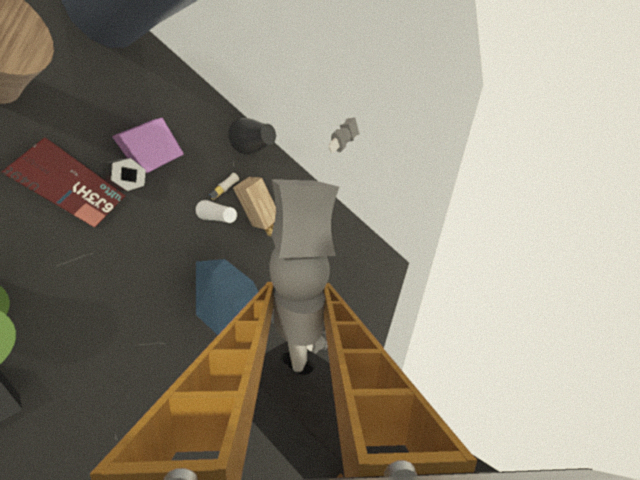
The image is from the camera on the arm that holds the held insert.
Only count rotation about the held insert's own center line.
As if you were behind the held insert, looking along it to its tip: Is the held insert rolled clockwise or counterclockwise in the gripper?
Counterclockwise
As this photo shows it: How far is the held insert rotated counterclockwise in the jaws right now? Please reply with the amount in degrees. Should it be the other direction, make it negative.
+11
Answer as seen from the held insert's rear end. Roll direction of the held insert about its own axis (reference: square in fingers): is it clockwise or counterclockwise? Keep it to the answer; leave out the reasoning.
Counterclockwise
